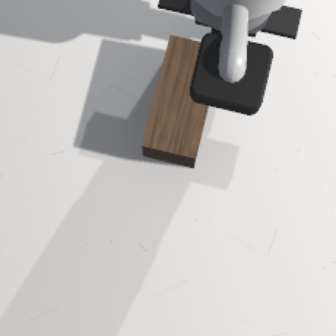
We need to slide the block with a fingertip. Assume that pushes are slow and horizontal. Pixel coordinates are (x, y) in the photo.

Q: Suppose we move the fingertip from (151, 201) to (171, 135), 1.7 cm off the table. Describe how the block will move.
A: It slides along with almost no turn.
